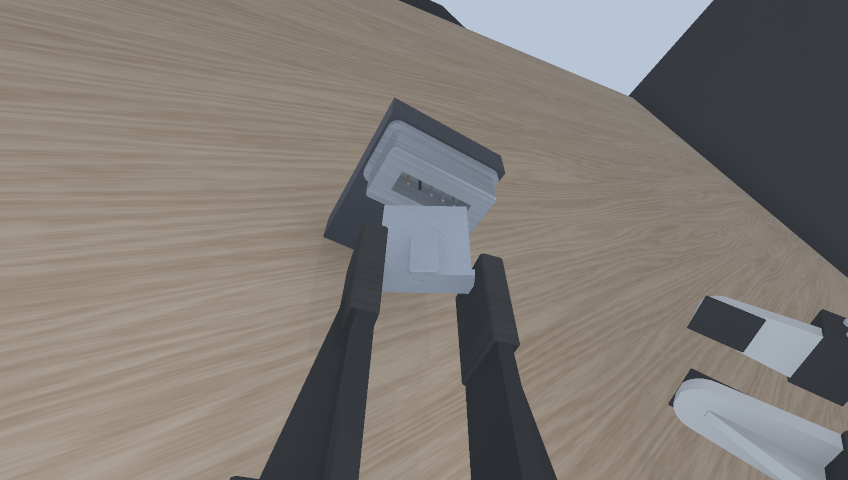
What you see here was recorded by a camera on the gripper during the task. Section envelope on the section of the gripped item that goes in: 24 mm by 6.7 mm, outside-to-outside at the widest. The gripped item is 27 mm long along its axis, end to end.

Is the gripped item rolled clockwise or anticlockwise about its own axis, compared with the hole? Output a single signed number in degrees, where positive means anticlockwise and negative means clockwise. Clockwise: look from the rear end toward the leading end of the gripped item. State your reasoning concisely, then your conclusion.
Across its leading end, its midline runs from (385, 213) to (465, 214)
Matched to the hole, that would run from (389, 197) to (459, 229)
So it's rolled about 29° anticlockwise
Answer: +29
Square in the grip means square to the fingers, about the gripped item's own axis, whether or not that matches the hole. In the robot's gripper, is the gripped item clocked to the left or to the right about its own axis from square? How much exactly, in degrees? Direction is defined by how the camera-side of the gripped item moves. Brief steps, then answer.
Across its leading end, its midline runs from (385, 213) to (465, 214)
Square in the fingers, that would run from (386, 203) to (462, 224)
So it's rolled about 19° to the left
Answer: left, 19°
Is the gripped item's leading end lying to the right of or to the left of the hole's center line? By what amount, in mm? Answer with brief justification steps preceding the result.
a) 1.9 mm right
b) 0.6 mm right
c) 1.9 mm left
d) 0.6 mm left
Leading end at (425, 213), hole at (431, 197)
Gap along the axis ≈ 8.4 mm
Pushed straight in, it lands at (425, 198)
Its miss has a component of 6.2 px to the left
Scale that way ≈ 3.2 px/mm
Offset = 6.2 / 3.2 = 1.9 mm
Answer: c
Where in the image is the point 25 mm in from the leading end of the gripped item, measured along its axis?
(423, 276)
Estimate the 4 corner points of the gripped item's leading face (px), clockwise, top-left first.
(384, 204), (466, 205), (464, 223), (385, 221)
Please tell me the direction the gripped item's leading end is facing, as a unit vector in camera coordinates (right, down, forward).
[0.02, -0.69, 0.72]
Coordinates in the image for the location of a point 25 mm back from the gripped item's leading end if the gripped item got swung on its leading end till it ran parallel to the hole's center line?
(425, 271)
